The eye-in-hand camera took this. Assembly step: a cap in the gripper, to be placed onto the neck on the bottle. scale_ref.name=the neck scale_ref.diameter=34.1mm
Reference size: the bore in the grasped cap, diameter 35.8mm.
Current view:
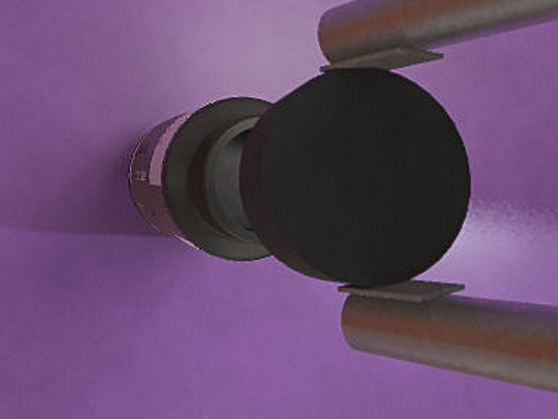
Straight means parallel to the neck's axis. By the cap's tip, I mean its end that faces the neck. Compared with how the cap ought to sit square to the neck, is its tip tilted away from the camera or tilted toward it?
Away from the camera

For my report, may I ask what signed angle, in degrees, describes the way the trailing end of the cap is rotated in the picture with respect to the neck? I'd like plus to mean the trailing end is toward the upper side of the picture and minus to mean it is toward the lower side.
+6.2°

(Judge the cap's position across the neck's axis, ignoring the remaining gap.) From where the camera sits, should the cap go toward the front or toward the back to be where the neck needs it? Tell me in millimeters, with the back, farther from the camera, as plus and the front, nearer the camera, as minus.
+1.4 mm

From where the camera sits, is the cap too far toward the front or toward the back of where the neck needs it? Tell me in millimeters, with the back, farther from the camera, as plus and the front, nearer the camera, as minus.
-1.4 mm

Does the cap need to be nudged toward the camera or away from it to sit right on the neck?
Away from it
